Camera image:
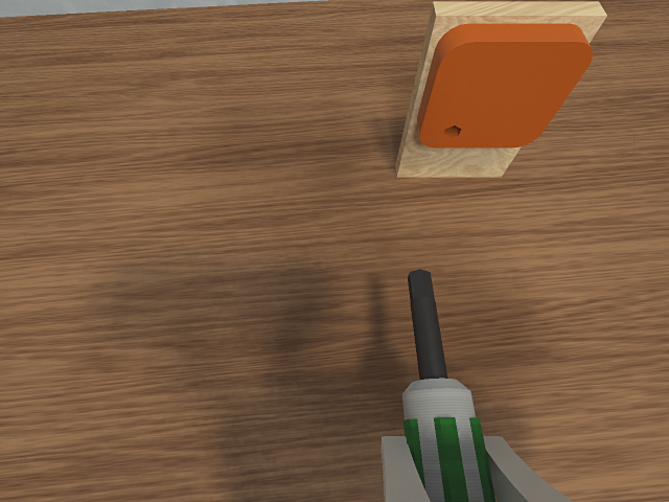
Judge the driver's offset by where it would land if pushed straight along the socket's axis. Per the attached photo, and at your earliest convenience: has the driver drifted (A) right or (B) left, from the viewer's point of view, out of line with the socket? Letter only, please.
B

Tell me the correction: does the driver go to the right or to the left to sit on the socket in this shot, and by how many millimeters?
To the right, 20.9 millimeters

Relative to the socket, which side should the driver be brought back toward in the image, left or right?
Right

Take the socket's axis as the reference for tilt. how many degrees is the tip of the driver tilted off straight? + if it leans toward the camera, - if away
-2°

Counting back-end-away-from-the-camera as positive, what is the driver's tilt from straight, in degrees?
-2 degrees

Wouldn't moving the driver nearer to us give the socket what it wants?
No

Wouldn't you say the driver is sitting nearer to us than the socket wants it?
Yes

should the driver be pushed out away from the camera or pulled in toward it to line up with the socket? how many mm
pushed out away from the camera, 16.3 mm
